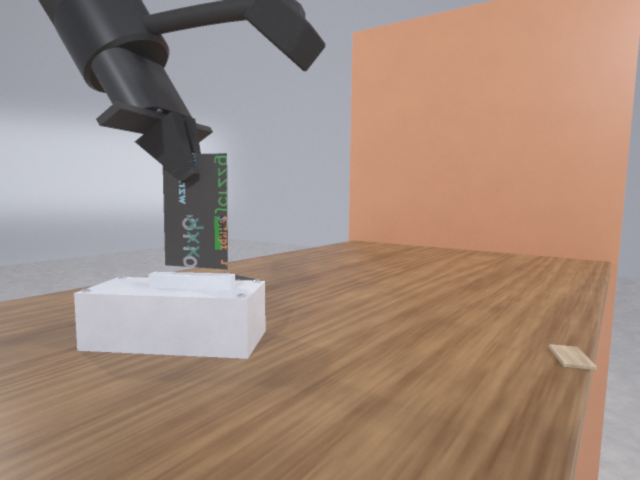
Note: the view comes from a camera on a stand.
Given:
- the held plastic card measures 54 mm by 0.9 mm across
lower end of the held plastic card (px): x=195, y=267
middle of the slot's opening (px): x=192, y=273
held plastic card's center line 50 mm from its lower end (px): x=194, y=202
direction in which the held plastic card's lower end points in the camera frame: [-0.01, 0.99, 0.12]
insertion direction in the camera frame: [-0.01, 0.99, 0.12]
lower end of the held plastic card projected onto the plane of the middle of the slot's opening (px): x=196, y=272

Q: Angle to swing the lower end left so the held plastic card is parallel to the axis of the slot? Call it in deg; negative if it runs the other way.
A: 0

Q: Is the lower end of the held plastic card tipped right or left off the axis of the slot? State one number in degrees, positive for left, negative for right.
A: 0

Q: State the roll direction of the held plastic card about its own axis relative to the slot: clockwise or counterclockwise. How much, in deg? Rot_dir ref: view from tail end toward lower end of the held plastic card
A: clockwise, 11°

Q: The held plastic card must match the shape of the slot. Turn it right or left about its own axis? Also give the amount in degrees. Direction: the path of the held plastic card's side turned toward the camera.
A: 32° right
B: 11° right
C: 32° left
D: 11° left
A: B

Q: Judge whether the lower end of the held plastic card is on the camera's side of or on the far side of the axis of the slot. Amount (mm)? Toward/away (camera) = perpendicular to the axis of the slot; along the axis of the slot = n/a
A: Hard to tell from this view: somewhere between 8.0 mm to the camera's side and 10.0 mm to the far side. I'd look again from closer, or from another side.
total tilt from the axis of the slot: 0°
